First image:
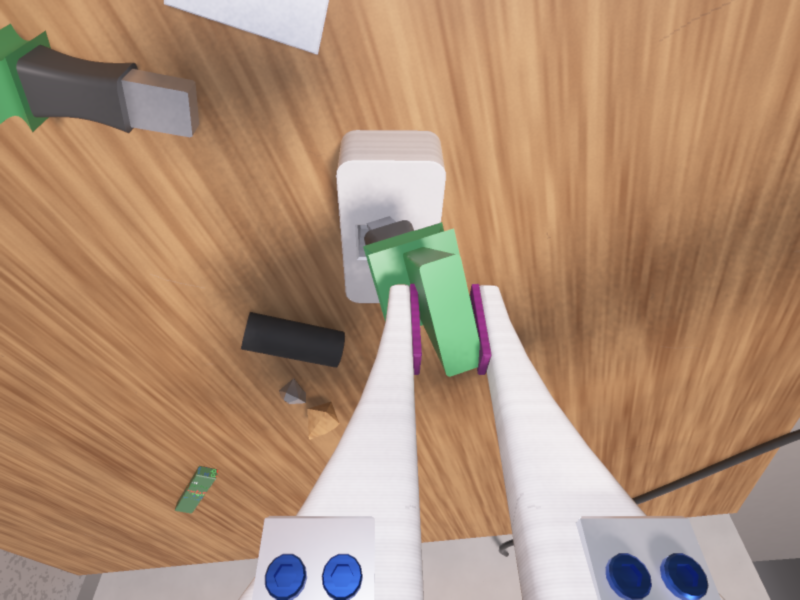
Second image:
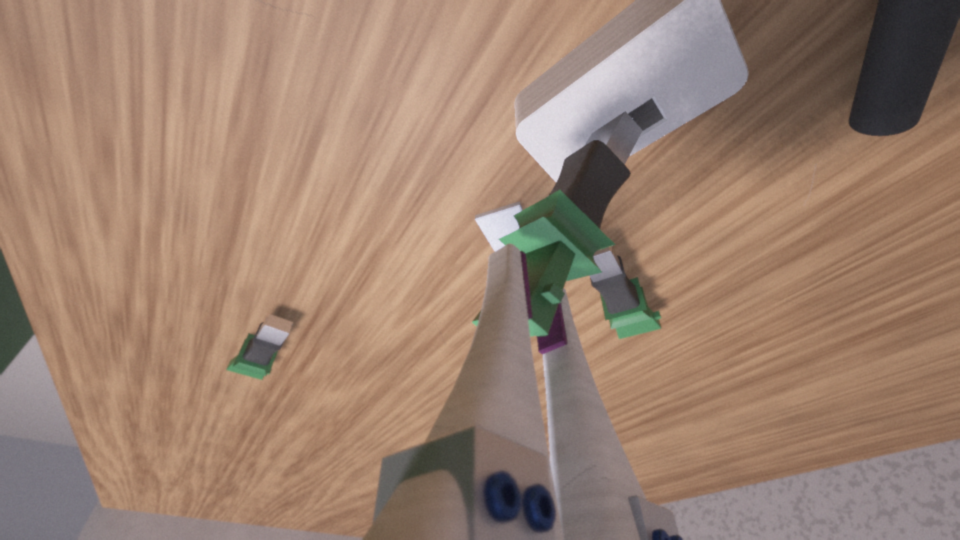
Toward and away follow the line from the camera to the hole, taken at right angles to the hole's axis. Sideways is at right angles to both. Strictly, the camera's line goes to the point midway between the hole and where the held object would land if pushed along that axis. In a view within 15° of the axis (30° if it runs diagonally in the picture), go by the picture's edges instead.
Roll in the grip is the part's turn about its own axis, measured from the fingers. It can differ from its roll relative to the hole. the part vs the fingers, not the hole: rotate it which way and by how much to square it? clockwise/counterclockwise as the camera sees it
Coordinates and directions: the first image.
clockwise, 16°
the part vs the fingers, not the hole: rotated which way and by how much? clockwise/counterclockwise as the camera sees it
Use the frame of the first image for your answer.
counterclockwise, 16°
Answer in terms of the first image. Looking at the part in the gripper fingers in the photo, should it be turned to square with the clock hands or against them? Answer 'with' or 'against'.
with
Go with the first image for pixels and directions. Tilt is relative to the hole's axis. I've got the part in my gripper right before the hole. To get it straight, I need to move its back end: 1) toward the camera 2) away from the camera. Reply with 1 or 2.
2
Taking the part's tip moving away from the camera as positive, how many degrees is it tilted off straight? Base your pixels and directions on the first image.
28°
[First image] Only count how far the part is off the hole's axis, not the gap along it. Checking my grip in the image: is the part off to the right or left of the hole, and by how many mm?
Right, 4.8 mm
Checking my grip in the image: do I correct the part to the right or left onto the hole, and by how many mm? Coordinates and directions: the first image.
Left, 4.8 mm
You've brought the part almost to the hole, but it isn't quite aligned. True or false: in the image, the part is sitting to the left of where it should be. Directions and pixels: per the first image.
False
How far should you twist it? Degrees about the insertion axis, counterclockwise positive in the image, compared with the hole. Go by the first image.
-13
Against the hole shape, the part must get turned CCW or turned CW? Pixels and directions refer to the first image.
CW
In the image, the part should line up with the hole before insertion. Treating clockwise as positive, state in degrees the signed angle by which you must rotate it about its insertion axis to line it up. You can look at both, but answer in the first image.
+13°
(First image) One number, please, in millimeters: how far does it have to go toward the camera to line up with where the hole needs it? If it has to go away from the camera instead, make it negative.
-6.0 mm
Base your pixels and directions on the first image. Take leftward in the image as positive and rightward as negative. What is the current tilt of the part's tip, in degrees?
10°
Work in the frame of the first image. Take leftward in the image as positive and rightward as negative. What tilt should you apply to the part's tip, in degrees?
-10°
